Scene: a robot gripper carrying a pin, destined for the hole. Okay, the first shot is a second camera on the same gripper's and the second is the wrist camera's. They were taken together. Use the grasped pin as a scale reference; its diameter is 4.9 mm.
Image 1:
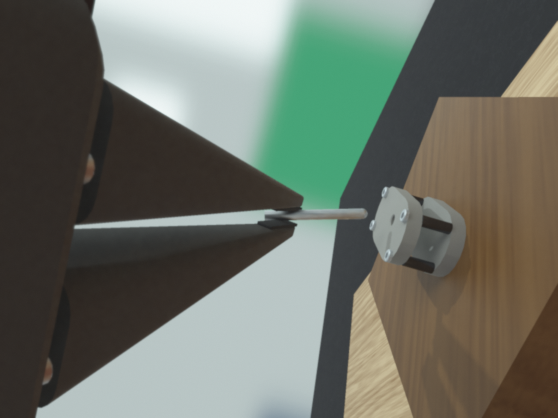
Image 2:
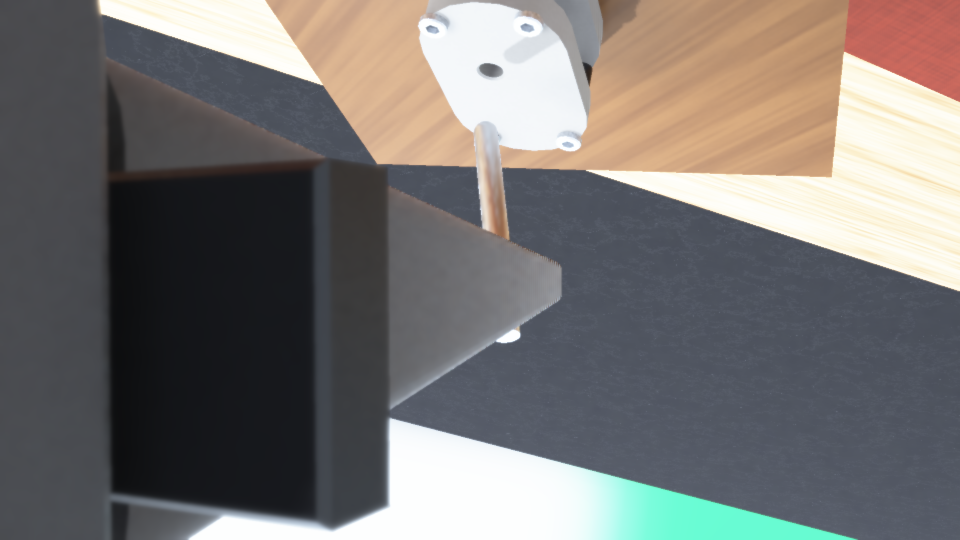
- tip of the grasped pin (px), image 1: (367, 213)
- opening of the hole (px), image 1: (392, 220)
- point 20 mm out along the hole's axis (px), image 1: (351, 208)
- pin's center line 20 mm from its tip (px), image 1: (324, 214)
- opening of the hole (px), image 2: (490, 71)
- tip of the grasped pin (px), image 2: (484, 123)
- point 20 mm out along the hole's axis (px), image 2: (472, 155)
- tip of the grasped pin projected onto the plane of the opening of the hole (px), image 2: (495, 76)
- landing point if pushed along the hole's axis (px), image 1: (391, 220)
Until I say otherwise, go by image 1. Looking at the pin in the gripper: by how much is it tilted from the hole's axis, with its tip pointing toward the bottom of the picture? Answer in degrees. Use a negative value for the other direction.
-17
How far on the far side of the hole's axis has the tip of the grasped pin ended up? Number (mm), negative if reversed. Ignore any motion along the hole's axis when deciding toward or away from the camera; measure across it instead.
1.5
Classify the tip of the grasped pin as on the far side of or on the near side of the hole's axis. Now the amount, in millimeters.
1.5 mm to the far side
